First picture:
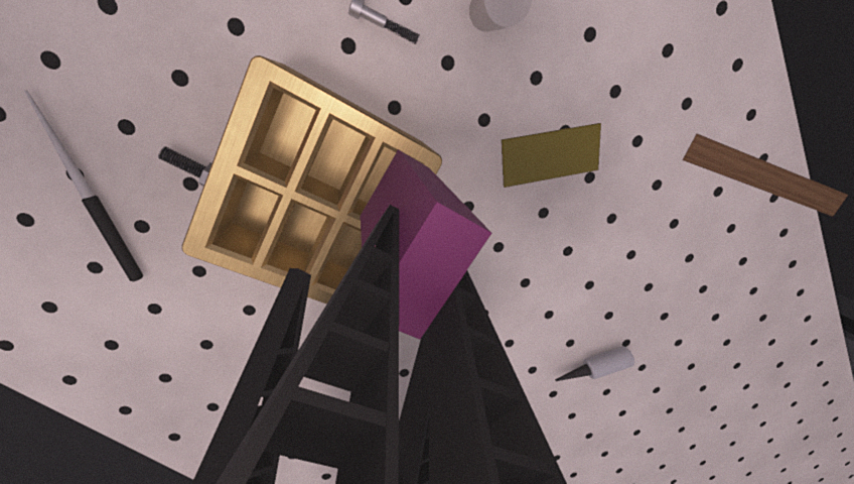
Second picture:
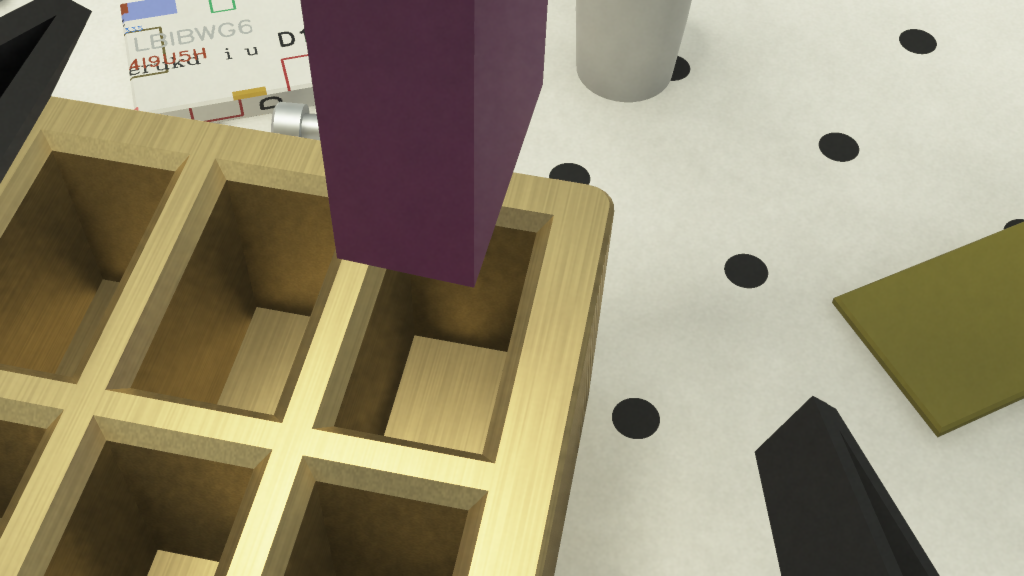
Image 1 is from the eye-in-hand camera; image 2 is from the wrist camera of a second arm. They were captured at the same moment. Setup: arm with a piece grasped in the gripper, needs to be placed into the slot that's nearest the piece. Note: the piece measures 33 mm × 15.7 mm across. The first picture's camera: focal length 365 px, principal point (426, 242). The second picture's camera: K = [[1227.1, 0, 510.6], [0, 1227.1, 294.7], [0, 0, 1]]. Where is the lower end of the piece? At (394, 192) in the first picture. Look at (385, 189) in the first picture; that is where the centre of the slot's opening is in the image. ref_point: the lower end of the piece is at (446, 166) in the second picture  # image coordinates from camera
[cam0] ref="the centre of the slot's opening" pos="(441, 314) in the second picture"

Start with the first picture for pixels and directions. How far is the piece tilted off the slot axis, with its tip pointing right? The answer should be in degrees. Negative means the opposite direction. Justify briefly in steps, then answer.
Tip at (394, 192)
50 mm back along its center line: (411, 233)
If it were straight, that would be at (411, 233)
The difference has a component of 0.0 px left
At about 3.22 px/mm, that's 0.0 / 3.22 = 0.0 mm
Its back end leans asin(0.0 / 50) = 0° that way
Answer: 0

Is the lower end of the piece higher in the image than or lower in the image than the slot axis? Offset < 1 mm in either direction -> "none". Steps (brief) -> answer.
Tip at (394, 192), slot at (385, 189)
Gap along the axis ≈ 22.7 mm
Pushed straight in, it lands at (389, 180)
Its miss has a component of 9.1 px up in the image
Scale that way ≈ 2.01 px/mm
Offset = 9.1 / 2.01 = 4.5 mm
Answer: higher

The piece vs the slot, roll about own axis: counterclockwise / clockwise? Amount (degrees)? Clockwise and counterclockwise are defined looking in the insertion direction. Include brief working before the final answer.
Across its tip, its midline runs from (376, 223) to (414, 158)
Matched to the slot, that would run from (377, 224) to (412, 157)
So it's rolled about 3° clockwise
Answer: clockwise, 3°

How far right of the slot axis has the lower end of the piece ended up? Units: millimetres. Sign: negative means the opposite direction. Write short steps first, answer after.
Tip at (394, 192), slot at (385, 189)
Gap along the axis ≈ 22.7 mm
Pushed straight in, it lands at (389, 180)
Its miss has a component of 5.0 px right
Scale that way ≈ 2.04 px/mm
Offset = 5.0 / 2.04 = 2.5 mm
Answer: 2.5
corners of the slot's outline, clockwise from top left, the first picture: (384, 147), (419, 165), (385, 228), (352, 213)
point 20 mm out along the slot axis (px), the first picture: (388, 200)
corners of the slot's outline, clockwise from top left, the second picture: (405, 201), (537, 223), (482, 446), (332, 417)
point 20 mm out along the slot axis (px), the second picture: (437, 214)
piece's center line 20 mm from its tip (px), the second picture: (442, 35)
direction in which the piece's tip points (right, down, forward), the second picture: [-0.02, 0.60, 0.80]
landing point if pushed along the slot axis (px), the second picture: (449, 284)
